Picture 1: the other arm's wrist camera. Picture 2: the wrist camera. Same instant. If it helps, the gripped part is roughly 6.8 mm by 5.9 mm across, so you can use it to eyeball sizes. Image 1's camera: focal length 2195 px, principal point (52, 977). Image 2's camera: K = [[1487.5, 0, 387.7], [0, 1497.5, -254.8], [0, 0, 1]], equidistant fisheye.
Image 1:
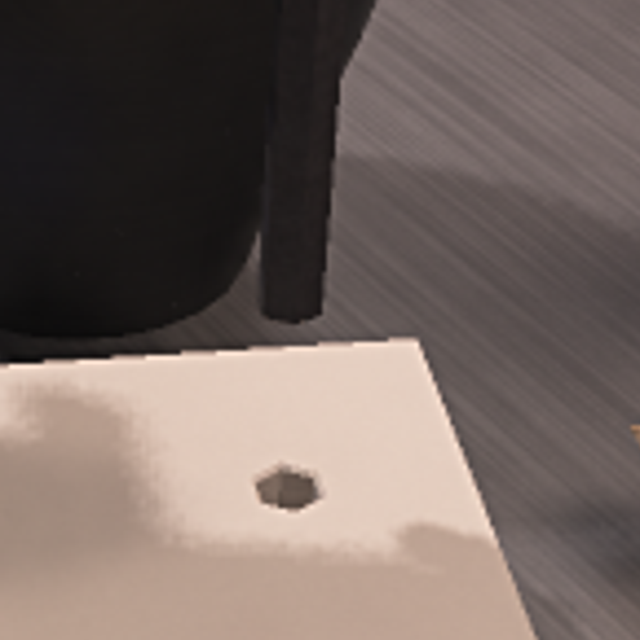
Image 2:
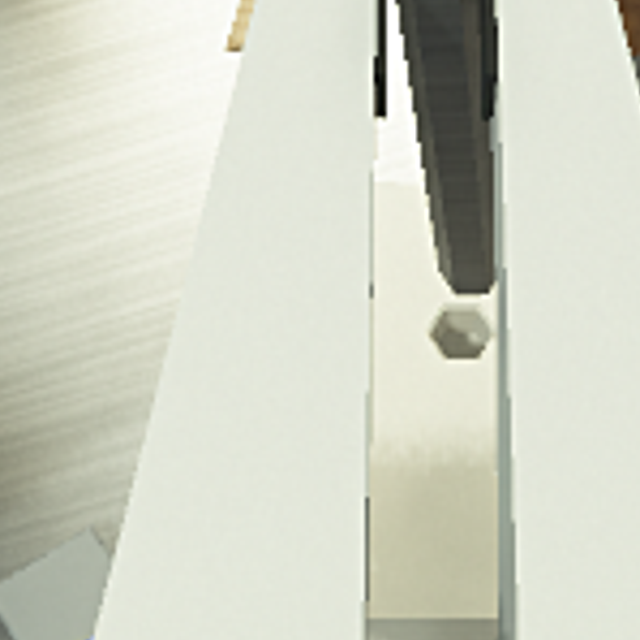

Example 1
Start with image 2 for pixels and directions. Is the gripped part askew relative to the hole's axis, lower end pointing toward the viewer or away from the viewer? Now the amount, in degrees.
away, 0.9°
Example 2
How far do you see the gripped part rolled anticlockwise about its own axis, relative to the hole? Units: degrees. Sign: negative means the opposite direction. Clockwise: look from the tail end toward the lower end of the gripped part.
0.0
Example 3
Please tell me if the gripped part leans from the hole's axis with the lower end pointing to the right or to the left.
right
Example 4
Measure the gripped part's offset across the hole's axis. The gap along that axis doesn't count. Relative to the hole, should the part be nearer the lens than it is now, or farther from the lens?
Farther
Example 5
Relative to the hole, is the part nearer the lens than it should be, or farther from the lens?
Nearer
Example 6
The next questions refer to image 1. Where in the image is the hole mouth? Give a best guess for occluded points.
(287, 486)
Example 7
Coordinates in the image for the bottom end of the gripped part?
(289, 312)
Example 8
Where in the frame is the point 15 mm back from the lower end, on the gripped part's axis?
(299, 164)
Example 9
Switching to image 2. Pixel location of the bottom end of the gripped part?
(471, 271)
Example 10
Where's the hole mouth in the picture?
(461, 332)
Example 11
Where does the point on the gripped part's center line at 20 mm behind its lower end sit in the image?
(461, 183)
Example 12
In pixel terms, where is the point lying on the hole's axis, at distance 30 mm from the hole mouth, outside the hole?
(474, 219)
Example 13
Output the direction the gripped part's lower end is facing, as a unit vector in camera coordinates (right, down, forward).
[0.09, 0.69, 0.71]
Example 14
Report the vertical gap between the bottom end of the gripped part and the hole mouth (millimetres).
21.3 mm
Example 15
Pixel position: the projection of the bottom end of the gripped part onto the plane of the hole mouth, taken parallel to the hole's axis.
(462, 345)
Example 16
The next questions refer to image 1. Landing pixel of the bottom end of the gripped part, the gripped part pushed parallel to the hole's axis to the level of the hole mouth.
(272, 488)
